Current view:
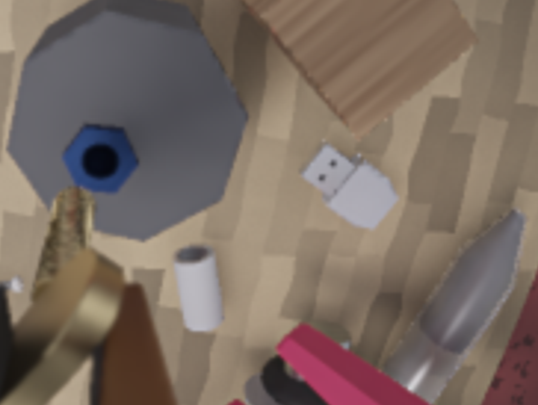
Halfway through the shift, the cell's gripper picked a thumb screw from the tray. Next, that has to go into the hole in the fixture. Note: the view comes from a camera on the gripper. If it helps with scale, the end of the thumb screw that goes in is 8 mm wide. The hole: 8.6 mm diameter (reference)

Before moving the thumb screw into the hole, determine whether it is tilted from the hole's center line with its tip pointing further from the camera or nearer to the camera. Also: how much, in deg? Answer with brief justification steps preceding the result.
If it were straight, the thumb screw would be seen about 25° from end-on
It's seen about 28° from end-on
Its back end leans 28 - 25 = 3° further from the camera, so its tip points nearer to the camera
Answer: 3° nearer
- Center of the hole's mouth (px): (100, 161)
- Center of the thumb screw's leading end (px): (75, 203)
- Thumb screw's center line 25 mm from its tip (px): (60, 275)
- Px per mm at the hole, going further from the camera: 4.3
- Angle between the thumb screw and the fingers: 3°
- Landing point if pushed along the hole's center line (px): (83, 161)
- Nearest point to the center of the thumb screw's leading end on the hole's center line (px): (94, 204)
